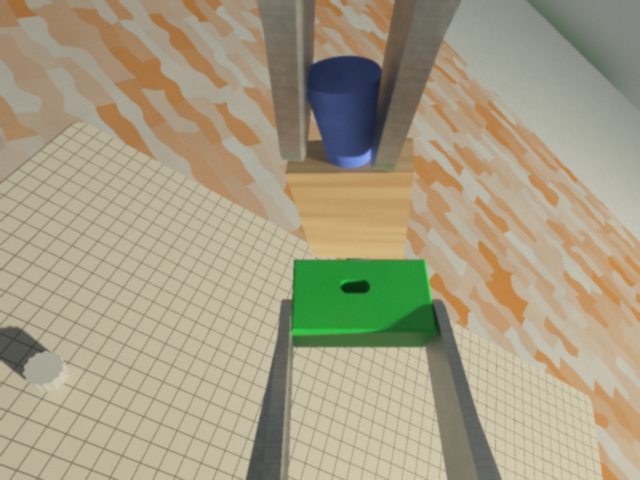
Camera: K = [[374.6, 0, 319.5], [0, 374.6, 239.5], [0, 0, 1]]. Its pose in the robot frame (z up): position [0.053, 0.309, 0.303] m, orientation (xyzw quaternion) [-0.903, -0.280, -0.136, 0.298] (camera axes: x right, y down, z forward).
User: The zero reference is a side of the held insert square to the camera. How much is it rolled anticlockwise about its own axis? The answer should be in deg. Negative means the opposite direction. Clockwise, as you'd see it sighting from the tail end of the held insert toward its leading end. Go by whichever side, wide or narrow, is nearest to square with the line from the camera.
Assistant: -8
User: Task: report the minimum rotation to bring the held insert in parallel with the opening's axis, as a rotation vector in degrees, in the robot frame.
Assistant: [-4, 7, 0]
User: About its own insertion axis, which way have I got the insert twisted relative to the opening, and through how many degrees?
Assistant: Clockwise, through 6 degrees.
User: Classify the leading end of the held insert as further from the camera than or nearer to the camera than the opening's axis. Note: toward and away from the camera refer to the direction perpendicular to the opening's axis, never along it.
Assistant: Further
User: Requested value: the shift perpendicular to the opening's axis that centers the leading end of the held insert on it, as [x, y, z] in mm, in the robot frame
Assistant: [1.8, -4.2, -0.1]
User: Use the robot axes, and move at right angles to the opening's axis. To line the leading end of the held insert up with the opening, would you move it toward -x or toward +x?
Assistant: +x
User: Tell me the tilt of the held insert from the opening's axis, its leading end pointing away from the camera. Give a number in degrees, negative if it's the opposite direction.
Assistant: +2
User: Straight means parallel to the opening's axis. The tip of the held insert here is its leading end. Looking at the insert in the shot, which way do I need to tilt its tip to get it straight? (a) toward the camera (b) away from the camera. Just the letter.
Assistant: a
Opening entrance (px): (355, 286)
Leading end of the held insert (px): (359, 254)
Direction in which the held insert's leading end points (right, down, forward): [0.14, 0.50, 0.86]
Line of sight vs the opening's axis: 24 degrees
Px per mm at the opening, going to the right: 3.4
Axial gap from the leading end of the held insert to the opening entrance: 11 mm
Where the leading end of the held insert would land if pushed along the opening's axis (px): (355, 272)
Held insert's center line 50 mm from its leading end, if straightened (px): (386, 105)
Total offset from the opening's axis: 5 mm
